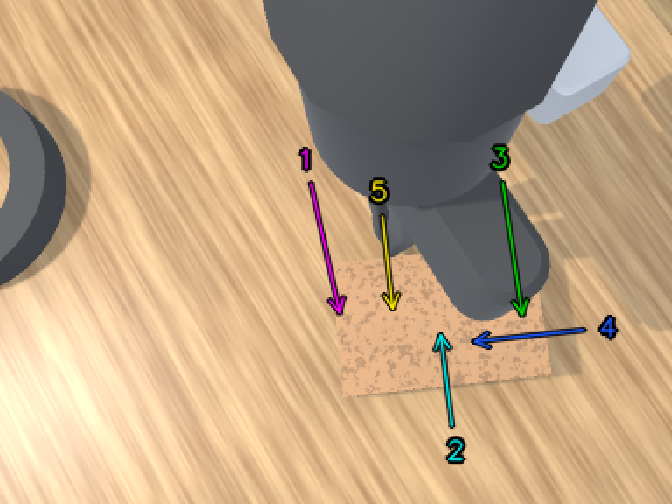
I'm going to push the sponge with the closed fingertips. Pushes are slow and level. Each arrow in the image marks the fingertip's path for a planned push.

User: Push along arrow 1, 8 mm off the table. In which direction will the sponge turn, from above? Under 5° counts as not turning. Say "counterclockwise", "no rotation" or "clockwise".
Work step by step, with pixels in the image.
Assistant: The push goes from (310, 183) to (339, 312).
In the image, it goes mostly down.
The center of mass is at (436, 321).
The push's line passes left of the center of mass.
Pushing down, left of the center of mass, turns it counterclockwise.
Answer: counterclockwise
